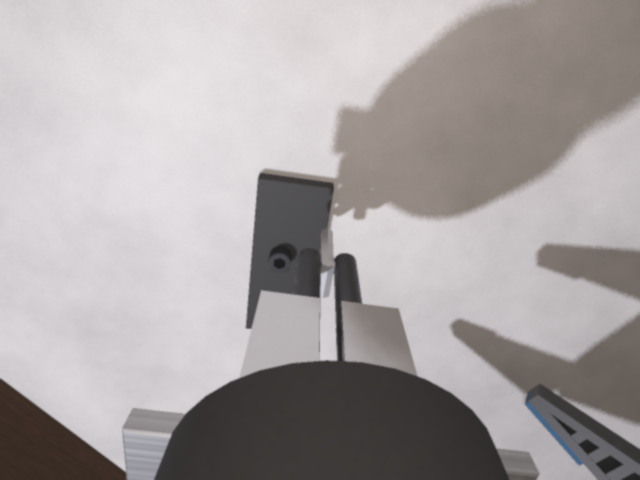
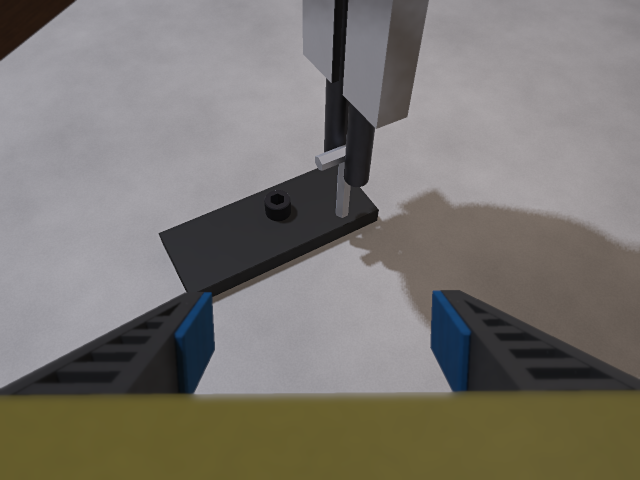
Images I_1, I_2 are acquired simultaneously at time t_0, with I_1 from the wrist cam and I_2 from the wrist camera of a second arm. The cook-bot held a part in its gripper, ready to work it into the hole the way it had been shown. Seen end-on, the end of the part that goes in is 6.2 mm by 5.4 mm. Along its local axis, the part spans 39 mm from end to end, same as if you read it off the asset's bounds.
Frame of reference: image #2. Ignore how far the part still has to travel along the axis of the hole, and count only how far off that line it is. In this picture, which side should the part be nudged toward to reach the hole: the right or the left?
It should be nudged toward the left.
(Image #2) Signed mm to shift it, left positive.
28.6 mm
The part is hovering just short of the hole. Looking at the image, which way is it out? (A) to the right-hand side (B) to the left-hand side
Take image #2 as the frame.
A
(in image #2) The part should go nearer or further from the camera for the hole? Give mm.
Further, 8.6 mm.
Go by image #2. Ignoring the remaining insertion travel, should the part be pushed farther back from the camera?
Yes.
